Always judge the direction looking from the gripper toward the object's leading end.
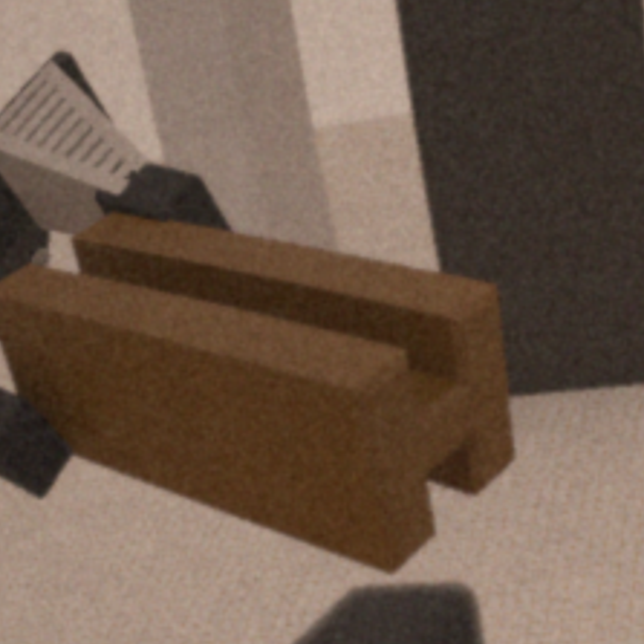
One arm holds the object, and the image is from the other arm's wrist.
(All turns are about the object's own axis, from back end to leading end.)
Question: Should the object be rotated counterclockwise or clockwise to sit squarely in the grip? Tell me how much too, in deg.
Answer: Clockwise, 23 degrees
